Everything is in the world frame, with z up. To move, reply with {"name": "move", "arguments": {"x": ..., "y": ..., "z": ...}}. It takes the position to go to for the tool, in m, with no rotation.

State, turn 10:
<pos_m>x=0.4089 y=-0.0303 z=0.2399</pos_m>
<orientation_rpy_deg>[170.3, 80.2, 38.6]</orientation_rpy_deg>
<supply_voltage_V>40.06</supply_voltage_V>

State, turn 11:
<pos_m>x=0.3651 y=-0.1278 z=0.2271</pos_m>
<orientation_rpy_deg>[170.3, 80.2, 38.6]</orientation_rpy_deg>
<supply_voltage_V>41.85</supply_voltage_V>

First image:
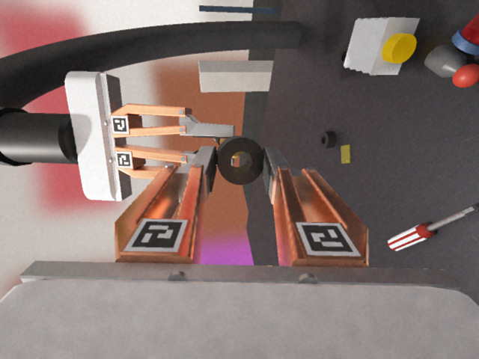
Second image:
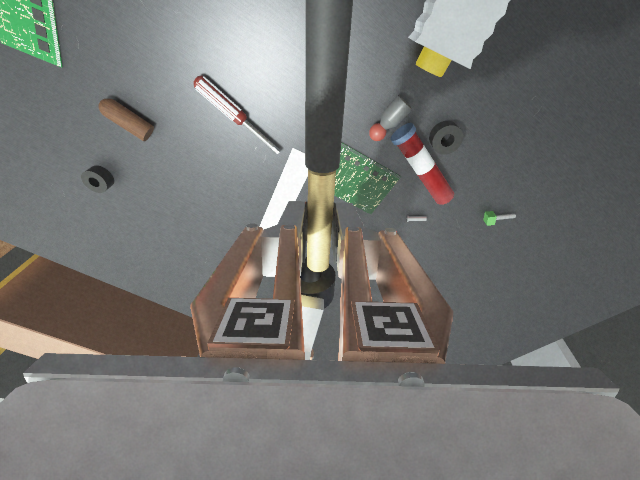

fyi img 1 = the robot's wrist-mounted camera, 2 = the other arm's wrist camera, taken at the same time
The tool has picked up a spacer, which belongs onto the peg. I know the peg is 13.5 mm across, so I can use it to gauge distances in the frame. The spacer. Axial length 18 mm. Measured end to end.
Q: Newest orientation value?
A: [170.3, 80.2, 38.6]

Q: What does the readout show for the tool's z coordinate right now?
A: 0.2271

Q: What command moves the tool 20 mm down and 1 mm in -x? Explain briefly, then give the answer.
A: Now at x=0.3651 y=-0.1278 z=0.2271
Move by x=-0.0010 y=0.0000 z=-0.0200
x: 0.3651 - 0.0010 = 0.3641
y: -0.1278 + 0.0000 = -0.1278
z: 0.2271 - 0.0200 = 0.2071
Answer: {"name": "move", "arguments": {"x": 0.3641, "y": -0.1278, "z": 0.2071}}
